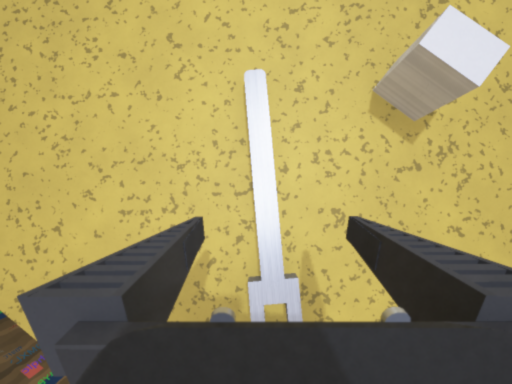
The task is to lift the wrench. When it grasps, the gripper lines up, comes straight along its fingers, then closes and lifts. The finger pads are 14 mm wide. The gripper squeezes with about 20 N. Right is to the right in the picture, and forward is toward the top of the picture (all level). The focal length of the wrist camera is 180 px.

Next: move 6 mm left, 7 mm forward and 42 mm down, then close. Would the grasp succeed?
No
